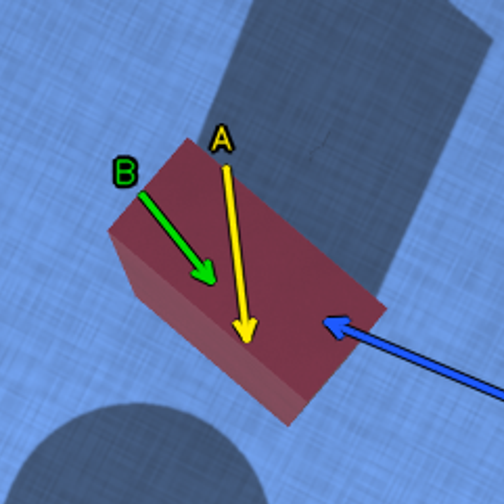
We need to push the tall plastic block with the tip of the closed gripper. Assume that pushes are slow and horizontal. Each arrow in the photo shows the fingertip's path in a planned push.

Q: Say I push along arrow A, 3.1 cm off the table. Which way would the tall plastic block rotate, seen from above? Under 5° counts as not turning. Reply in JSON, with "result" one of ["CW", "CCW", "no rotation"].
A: {"result": "CCW"}
